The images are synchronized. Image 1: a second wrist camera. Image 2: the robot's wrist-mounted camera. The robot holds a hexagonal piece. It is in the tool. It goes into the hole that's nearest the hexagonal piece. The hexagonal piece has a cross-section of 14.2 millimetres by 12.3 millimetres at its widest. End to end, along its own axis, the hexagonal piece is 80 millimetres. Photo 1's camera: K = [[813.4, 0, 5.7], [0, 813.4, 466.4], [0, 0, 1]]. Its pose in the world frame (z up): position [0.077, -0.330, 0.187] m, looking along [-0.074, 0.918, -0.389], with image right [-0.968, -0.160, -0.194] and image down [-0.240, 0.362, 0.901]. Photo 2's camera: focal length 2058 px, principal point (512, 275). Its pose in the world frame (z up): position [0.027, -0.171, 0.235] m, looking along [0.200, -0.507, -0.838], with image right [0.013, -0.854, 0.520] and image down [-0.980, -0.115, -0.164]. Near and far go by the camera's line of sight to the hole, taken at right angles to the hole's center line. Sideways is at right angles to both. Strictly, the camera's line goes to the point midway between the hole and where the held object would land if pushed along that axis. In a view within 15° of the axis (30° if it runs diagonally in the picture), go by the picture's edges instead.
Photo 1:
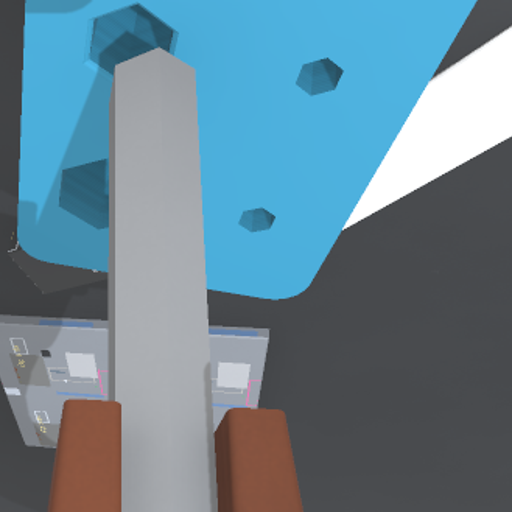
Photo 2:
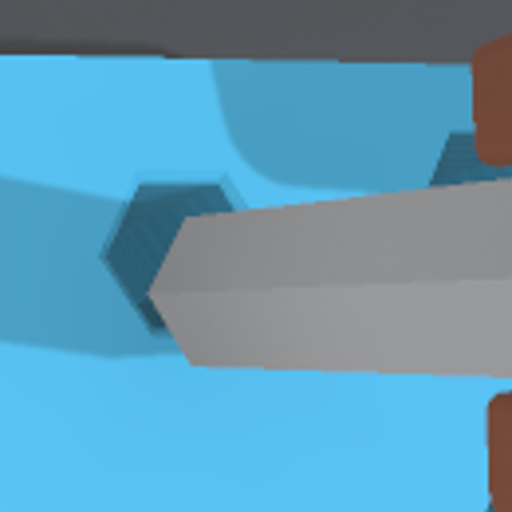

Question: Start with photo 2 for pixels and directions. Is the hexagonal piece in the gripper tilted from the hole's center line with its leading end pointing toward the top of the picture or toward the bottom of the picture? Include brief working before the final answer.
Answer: Leading end at (225, 290)
30 mm back along its center line: (399, 283)
If it were straight, that would be at (395, 223)
The difference has a component of 56.1 px toward the bottom of the picture
At about 14.07 px/mm, that's 56.1 / 14.07 = 4.0 mm
Its back end leans asin(4.0 / 30) = 8° that way, so its leading end points toward the top of the picture
So: Up

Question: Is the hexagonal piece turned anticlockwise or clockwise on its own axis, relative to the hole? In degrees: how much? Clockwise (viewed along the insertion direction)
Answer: 0 degrees
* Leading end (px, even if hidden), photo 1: (151, 83)
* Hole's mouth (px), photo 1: (129, 49)
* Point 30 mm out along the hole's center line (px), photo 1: (102, 191)
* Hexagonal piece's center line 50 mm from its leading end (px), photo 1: (157, 357)
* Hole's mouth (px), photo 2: (189, 253)
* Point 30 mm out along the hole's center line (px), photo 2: (346, 182)
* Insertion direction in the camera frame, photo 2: [-0.52, 0.16, 0.84]
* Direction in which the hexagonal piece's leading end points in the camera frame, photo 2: [-0.53, 0.02, 0.85]
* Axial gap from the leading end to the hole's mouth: 6.8 mm
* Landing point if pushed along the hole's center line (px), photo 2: (193, 303)
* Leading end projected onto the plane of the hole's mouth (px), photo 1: (156, 53)

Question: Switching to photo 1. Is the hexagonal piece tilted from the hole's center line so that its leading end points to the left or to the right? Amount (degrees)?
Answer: Left, 8 degrees

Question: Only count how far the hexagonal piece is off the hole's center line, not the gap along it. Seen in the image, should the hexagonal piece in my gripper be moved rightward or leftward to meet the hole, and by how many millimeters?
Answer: Leftward, 4.4 mm

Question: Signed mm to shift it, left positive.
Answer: 4.4 mm
